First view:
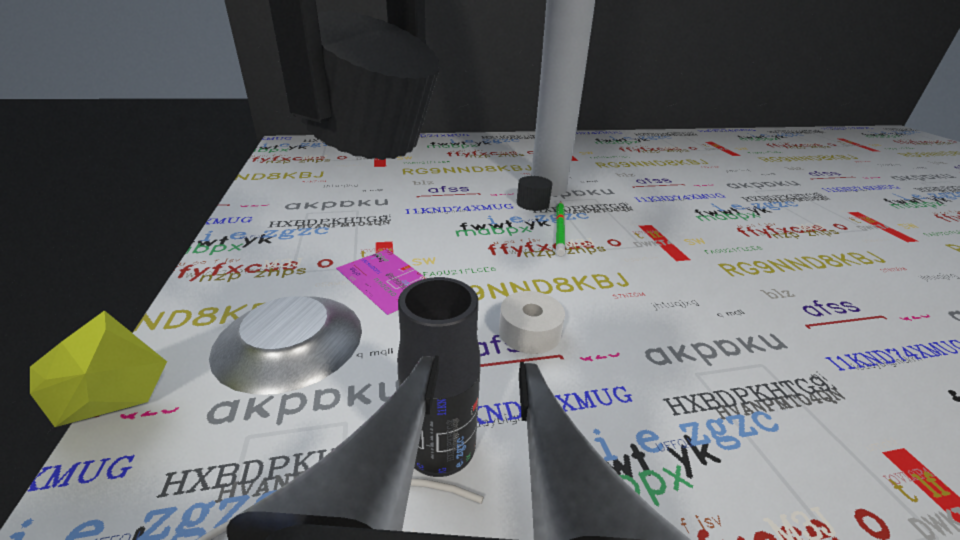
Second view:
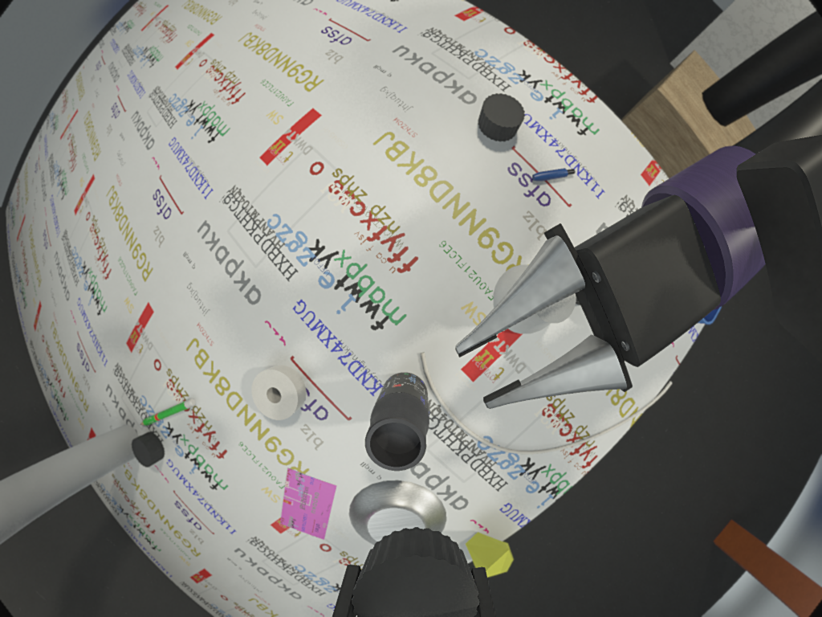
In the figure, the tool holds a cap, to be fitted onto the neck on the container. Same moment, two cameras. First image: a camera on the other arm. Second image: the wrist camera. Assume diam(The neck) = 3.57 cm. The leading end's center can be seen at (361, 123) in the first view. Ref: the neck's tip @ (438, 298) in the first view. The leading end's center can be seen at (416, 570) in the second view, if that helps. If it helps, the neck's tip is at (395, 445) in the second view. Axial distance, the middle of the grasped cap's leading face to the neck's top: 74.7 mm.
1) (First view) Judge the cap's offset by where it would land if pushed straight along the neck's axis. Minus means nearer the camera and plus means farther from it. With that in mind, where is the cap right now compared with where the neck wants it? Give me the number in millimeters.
+4.8 mm

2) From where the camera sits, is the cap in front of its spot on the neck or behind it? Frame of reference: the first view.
behind

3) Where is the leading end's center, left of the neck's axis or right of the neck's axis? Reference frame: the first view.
Left

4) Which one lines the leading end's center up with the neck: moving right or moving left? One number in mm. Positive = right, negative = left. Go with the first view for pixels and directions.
25.6

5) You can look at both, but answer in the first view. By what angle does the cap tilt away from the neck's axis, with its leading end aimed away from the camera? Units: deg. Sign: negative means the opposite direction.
15.3

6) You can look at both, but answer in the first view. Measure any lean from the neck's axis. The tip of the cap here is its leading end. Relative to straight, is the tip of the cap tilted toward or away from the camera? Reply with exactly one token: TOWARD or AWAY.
AWAY

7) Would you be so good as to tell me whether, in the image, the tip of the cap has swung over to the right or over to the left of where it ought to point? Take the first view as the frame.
It has swung 15.9° over to the left.

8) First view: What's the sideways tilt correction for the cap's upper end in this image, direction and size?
Left, 15.9°
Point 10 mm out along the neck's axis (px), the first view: (438, 280)
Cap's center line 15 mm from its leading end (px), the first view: (369, 83)
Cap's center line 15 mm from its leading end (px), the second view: (415, 587)
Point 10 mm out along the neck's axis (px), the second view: (393, 453)
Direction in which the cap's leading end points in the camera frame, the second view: [0.02, 0.35, 0.94]
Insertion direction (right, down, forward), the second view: [0.03, -0.02, 1.00]
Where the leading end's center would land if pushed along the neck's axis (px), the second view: (418, 478)
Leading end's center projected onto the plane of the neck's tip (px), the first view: (379, 296)
